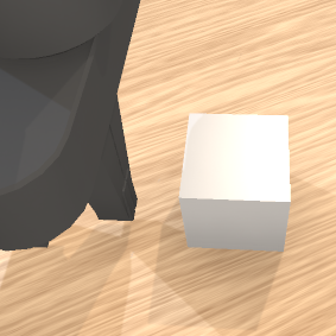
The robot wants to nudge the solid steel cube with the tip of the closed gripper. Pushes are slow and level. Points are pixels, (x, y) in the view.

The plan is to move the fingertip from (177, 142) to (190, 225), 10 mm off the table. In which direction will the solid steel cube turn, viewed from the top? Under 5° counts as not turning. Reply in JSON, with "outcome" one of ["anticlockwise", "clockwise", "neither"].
{"outcome": "anticlockwise"}
